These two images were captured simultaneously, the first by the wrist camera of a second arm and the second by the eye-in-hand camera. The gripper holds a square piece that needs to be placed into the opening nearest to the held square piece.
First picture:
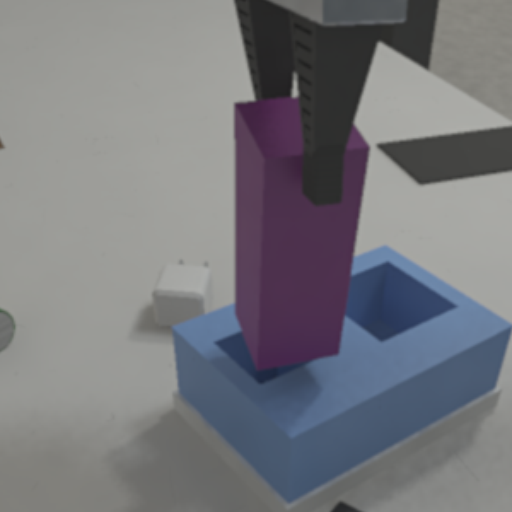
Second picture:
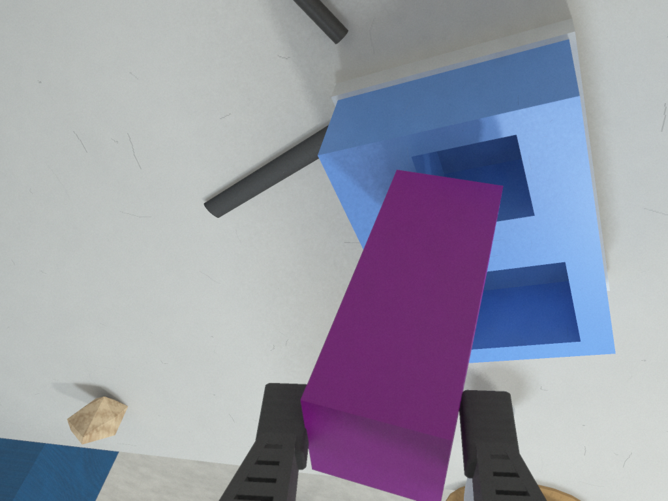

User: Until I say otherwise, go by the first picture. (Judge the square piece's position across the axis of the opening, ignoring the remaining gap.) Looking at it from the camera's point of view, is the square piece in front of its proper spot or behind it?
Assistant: front
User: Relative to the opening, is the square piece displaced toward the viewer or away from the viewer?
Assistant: Toward the viewer
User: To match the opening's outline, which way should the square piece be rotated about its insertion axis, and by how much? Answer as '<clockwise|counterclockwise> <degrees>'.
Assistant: counterclockwise 19
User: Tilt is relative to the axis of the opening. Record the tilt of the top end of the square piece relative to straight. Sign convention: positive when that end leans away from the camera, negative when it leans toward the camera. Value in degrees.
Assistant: -7°
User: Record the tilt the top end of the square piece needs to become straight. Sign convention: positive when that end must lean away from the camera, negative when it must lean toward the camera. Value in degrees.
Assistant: 7°
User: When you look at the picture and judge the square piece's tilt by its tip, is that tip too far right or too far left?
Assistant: The tip is too far left.
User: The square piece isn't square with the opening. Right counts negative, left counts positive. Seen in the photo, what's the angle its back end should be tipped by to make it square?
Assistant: 2°
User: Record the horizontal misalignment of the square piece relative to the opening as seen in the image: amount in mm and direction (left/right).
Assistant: 5.7 mm right
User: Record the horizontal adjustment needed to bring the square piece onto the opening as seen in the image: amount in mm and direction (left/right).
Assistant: 5.7 mm left
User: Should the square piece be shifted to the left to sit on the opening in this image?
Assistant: Yes
